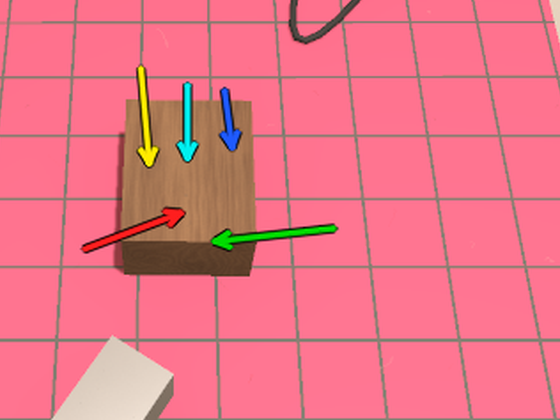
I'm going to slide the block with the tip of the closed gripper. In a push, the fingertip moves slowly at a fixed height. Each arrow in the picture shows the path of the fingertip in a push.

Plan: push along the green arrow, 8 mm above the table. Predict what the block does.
It slides, and turns clockwise by about 35° (seen from above).
